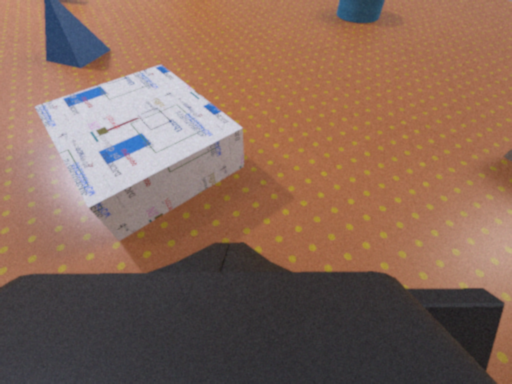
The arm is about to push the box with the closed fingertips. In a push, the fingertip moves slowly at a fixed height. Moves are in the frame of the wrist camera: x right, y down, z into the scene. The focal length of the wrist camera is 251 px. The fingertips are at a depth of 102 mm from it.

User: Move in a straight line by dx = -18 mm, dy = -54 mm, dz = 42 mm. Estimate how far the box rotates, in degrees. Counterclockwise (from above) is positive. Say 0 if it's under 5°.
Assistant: 21

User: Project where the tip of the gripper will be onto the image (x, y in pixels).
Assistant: (205, 137)

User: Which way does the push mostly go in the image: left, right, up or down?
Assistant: up

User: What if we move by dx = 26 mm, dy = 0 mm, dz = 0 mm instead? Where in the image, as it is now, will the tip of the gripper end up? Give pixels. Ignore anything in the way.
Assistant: (292, 248)

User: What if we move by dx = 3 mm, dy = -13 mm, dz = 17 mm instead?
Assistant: (240, 212)

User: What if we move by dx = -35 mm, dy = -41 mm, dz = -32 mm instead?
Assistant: (92, 125)
